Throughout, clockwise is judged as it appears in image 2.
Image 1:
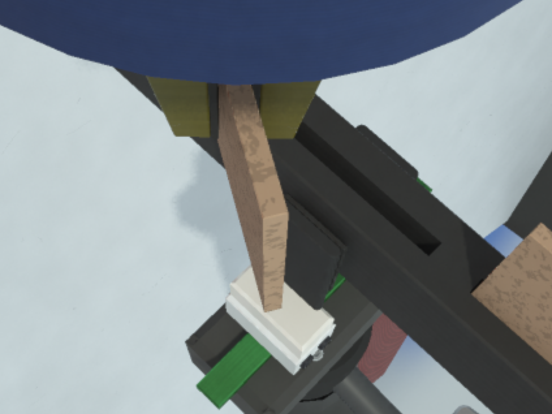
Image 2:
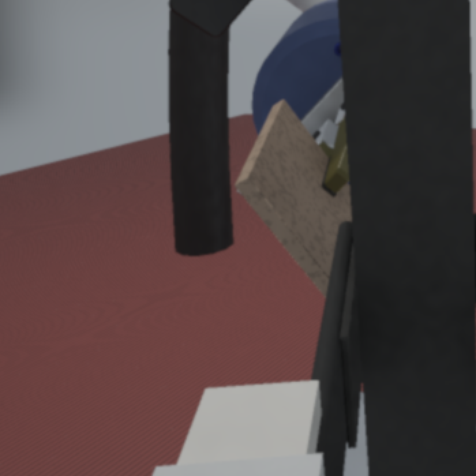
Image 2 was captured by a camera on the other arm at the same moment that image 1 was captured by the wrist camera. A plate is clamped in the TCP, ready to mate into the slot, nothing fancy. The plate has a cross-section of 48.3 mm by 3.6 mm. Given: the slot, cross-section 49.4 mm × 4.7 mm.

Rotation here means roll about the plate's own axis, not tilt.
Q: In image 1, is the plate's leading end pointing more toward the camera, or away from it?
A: Away
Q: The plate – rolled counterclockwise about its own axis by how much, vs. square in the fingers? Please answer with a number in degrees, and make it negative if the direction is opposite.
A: -14
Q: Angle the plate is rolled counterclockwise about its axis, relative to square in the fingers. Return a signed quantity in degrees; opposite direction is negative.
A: -14
